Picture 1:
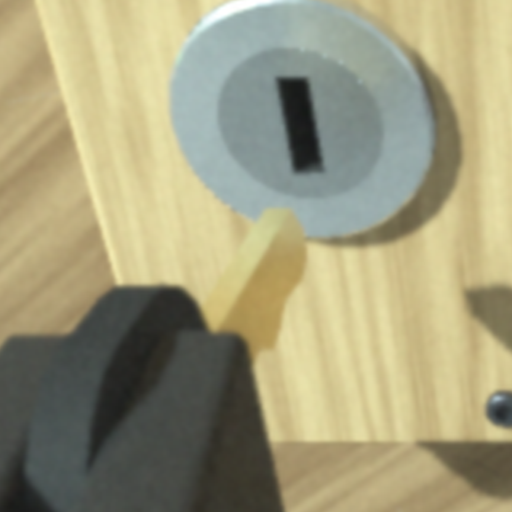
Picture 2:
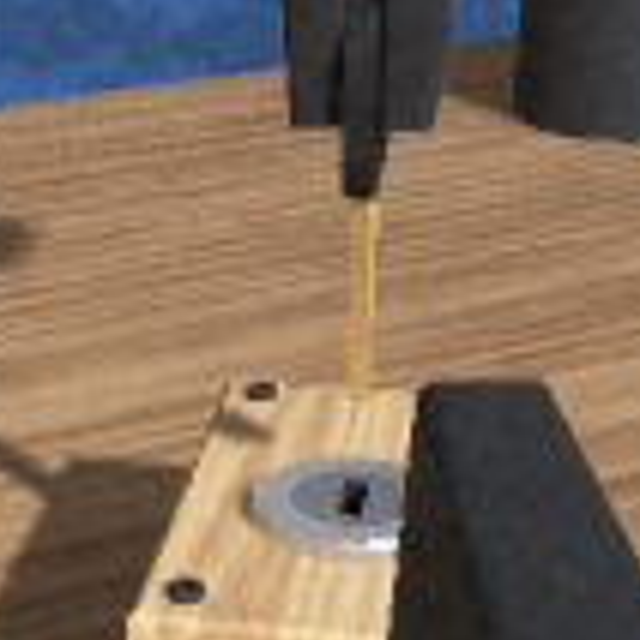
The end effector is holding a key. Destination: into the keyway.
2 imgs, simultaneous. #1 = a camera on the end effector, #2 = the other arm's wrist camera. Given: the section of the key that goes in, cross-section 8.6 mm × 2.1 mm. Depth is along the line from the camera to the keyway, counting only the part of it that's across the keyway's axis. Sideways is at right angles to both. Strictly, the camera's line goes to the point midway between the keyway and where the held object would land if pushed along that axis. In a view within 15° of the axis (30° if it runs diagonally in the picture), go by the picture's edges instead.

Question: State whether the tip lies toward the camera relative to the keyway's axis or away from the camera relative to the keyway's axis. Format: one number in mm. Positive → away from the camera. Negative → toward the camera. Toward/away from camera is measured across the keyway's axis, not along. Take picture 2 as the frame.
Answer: 6

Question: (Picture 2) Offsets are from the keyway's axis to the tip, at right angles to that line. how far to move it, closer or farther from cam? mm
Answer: closer, 6 mm

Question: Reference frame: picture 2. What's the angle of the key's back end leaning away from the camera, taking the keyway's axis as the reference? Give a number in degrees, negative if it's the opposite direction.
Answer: -8
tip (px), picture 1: x=293, y=243
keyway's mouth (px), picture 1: x=300, y=125
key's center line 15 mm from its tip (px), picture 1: x=249, y=319
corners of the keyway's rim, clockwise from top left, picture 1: x=275, y=76, x=308, y=75, x=325, y=173, x=293, y=173
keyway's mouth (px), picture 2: x=353, y=498
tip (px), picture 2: x=359, y=397
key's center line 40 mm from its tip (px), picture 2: x=370, y=74
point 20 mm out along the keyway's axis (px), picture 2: x=362, y=339
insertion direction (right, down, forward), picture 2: [0.02, 0.89, 0.45]
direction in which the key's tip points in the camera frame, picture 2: [0.06, 0.82, 0.57]
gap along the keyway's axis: 10 mm
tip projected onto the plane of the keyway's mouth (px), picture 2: x=354, y=476
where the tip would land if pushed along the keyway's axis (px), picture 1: x=316, y=184
